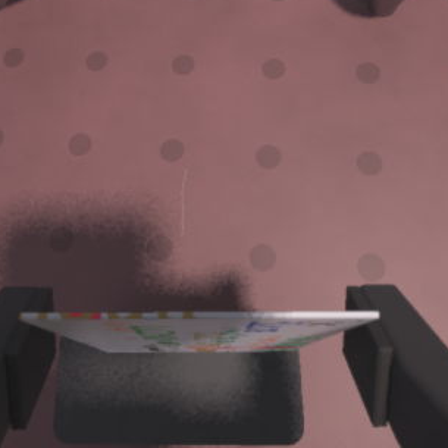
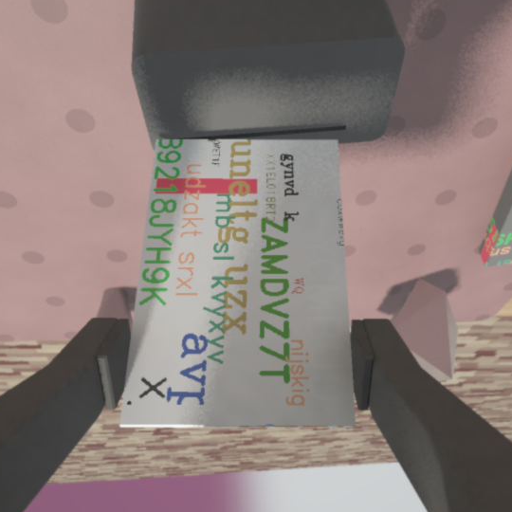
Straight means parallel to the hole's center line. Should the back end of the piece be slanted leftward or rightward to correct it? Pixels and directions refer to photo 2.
It should be slanted rightward.
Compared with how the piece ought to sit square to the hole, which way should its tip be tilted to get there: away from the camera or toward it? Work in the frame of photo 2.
Away from the camera
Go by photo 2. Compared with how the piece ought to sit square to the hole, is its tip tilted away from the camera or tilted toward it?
Toward it
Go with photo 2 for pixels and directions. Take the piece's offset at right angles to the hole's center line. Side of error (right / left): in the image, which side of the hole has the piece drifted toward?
Left
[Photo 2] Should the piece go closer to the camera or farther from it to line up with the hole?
Farther
